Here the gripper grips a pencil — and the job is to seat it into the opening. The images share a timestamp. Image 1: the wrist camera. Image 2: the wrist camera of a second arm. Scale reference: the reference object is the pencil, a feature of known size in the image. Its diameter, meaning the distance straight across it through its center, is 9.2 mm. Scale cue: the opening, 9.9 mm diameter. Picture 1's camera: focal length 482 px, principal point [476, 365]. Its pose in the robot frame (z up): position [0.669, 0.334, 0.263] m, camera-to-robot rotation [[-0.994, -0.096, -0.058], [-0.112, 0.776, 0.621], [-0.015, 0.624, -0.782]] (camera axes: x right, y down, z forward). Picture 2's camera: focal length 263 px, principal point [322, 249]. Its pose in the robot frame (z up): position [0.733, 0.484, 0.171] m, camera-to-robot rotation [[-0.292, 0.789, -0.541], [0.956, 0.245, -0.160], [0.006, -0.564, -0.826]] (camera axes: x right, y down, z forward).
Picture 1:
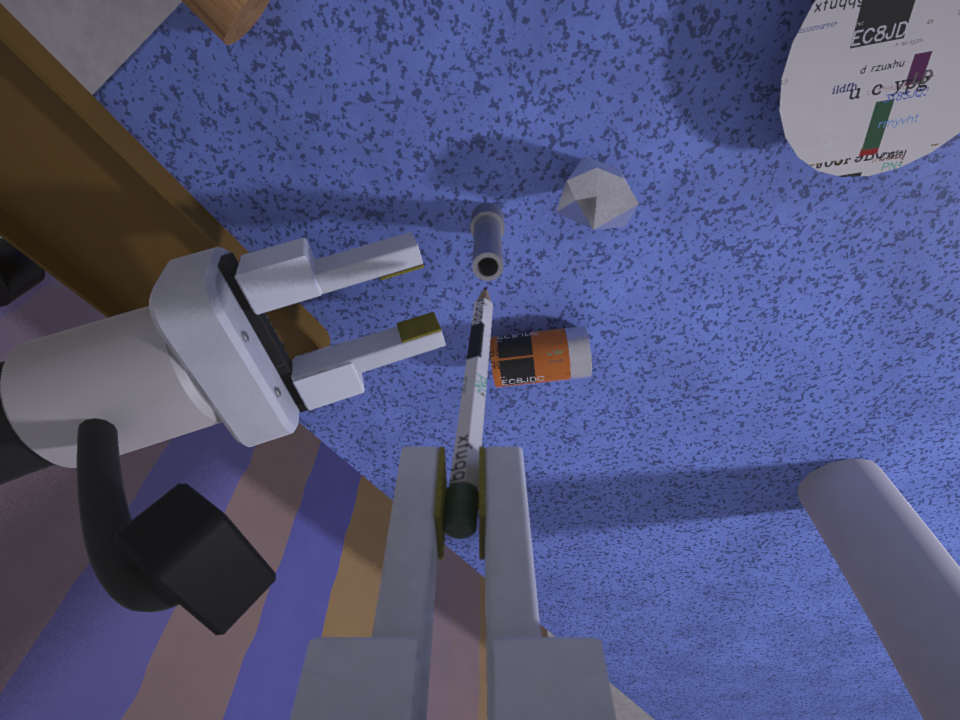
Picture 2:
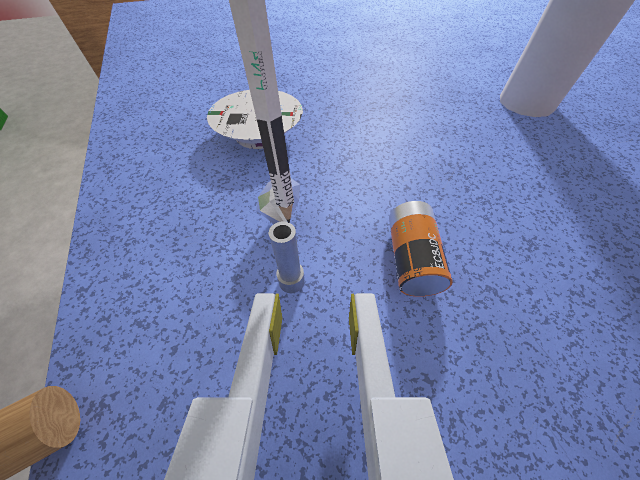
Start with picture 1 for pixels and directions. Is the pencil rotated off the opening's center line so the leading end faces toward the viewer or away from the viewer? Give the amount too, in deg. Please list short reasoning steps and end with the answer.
Leading end at [485, 287]
50 mm back along its center line: [478, 353]
If it were straight, that would be at [485, 354]
The difference has a component of 0.2 px toward the viewer
At about 2.12 px/mm, that's 0.2 / 2.12 = 0.1 mm
Its back end leans asin(0.1 / 50) = 0° that way
Answer: 0°

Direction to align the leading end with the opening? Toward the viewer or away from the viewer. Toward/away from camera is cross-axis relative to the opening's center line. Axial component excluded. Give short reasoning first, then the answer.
Picture 1: leading end at [485, 287], opening at [487, 267]
Picture 2: leading end at [288, 222], opening at [282, 231]
Let g be the gap along the axis, d the offset away from picture 1's camera, and s the offset to the right in picture 1
s ≈ -1.2 mm
In picture 1 it looks 9.3 mm out along the axis: 0.46 g + 0.89 d = 9.3
In picture 2 it looks 4.1 mm out along the axis: 0.63 g - 0.31 d + 0.72 s = 4.1
Solving: g = 10.4 mm, d = 5.1 mm
Answer: toward
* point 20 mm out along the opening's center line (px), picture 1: [488, 288]
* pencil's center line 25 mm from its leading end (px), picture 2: [282, 186]
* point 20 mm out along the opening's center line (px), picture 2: [277, 206]
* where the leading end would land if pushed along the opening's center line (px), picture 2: [290, 234]
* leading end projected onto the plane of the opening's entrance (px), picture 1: [485, 276]

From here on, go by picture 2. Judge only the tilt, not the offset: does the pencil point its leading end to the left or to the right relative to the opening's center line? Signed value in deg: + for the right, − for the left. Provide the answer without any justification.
1
